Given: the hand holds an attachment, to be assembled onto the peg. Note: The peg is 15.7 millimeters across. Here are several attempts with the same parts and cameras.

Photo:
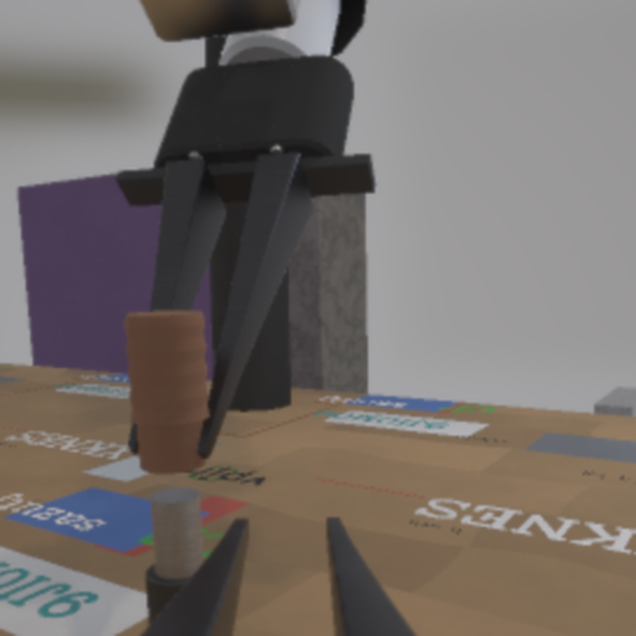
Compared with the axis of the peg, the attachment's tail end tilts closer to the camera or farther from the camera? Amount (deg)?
0.0°
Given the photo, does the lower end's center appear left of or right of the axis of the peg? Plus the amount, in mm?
0 mm
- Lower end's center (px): [173, 464]
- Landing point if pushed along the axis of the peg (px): [175, 494]
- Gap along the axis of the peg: 10 mm

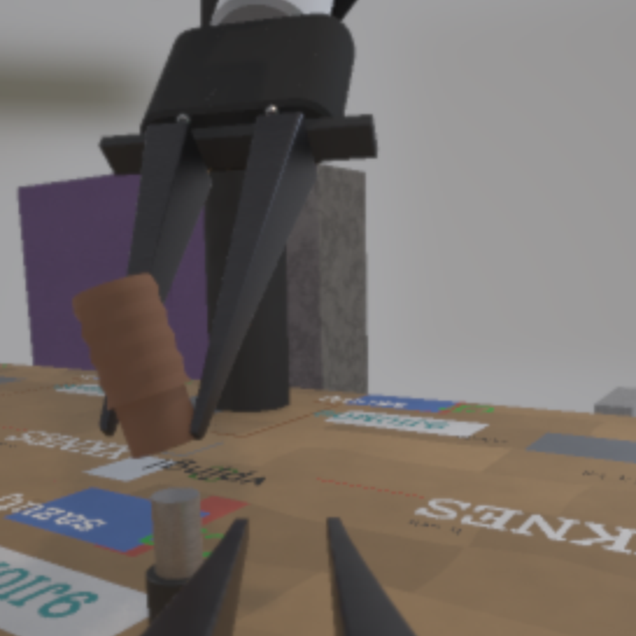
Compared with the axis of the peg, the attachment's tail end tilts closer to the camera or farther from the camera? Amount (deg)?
8.9° farther
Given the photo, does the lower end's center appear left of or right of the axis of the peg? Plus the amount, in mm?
1 mm left
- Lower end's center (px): [167, 446]
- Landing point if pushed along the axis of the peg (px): [172, 516]
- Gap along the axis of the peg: 21 mm

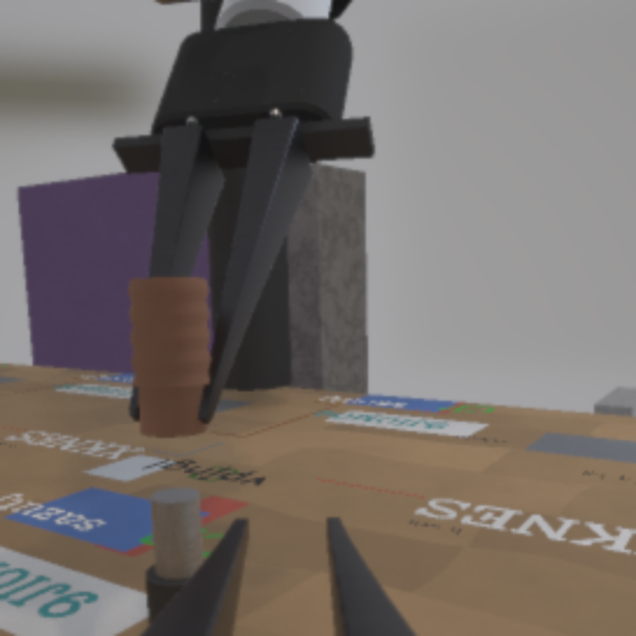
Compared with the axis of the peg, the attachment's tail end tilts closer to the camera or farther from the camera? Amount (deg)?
2.8° farther
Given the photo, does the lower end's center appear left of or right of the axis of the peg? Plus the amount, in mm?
1 mm right
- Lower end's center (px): [173, 431]
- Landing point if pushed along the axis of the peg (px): [177, 493]
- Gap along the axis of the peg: 20 mm

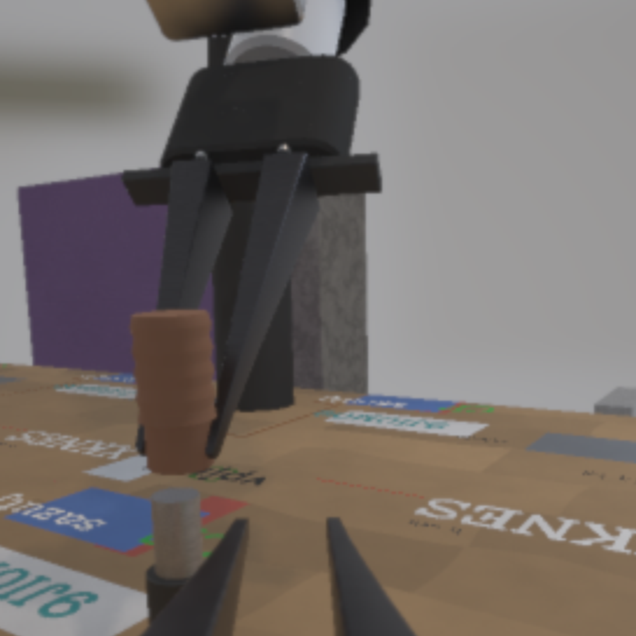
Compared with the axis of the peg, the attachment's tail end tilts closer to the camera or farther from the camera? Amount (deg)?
1.5° closer
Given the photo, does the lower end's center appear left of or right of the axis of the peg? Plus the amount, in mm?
2 mm right
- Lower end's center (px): [180, 465]
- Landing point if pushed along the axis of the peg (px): [182, 495]
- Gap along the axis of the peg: 10 mm

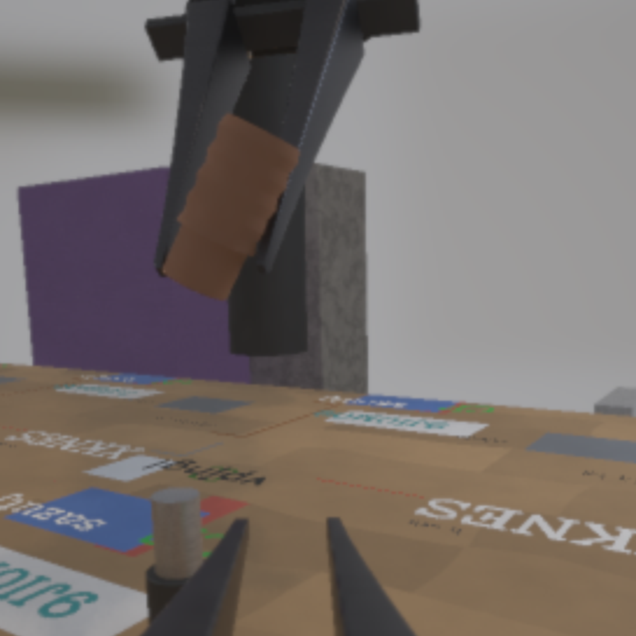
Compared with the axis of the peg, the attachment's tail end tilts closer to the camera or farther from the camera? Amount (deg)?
11.0° closer
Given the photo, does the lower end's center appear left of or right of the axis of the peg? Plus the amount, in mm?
10 mm right
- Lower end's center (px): [194, 284]
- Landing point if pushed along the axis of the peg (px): [205, 497]
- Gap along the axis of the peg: 67 mm

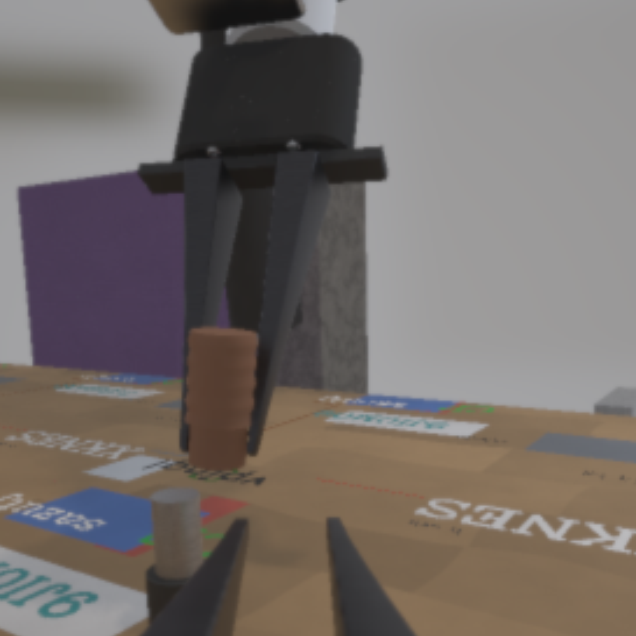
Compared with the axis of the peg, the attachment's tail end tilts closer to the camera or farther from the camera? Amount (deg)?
1.9° closer
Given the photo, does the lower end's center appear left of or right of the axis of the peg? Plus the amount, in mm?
15 mm right
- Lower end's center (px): [217, 462]
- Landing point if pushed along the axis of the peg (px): [217, 465]
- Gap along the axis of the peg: 1 mm

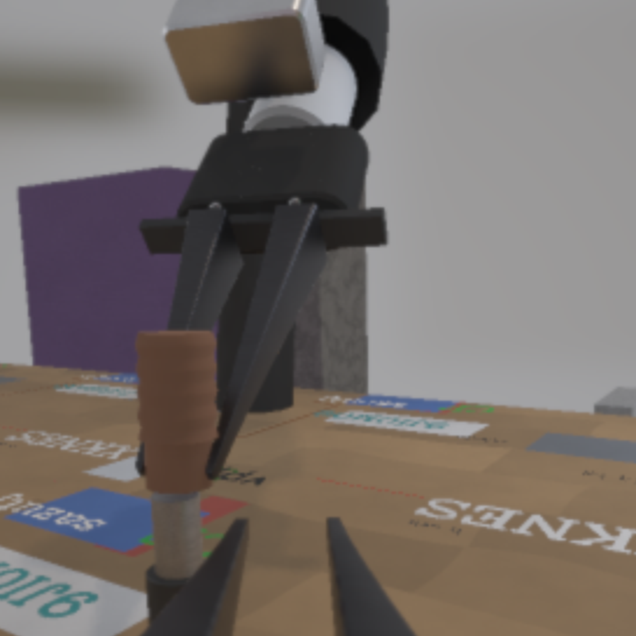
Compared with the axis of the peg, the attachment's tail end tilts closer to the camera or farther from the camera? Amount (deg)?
2.6° farther
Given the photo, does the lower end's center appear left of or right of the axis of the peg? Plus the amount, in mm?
2 mm right
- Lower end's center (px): [179, 485]
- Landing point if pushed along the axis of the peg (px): [180, 498]
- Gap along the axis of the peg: 4 mm

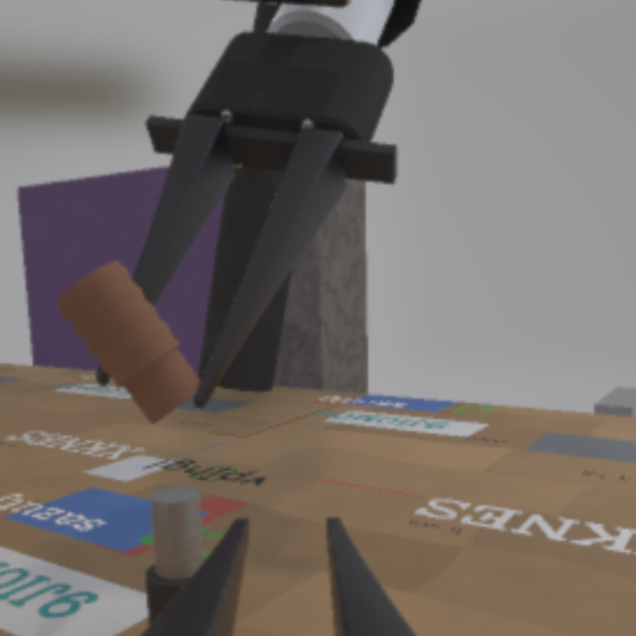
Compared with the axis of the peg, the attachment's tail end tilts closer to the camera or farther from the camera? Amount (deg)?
9.0° farther
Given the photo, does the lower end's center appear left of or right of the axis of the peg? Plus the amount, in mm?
3 mm right
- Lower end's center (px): [178, 405]
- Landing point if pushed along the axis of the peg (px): [183, 488]
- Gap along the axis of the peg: 28 mm
